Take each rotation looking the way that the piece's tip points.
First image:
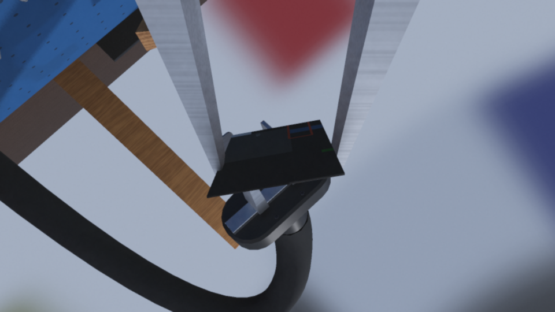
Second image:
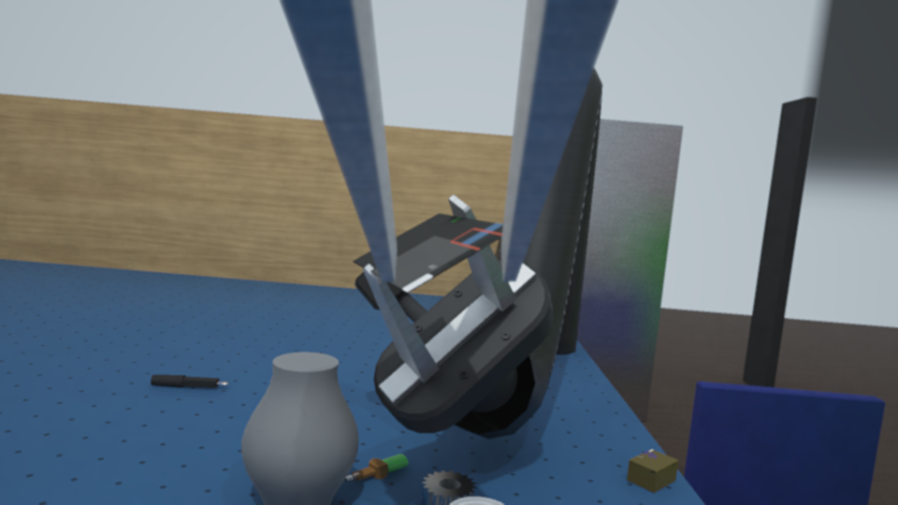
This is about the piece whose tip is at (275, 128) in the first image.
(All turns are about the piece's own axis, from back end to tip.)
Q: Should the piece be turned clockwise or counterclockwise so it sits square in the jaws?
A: Clockwise
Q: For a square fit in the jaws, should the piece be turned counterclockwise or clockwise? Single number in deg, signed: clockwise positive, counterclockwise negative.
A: 10
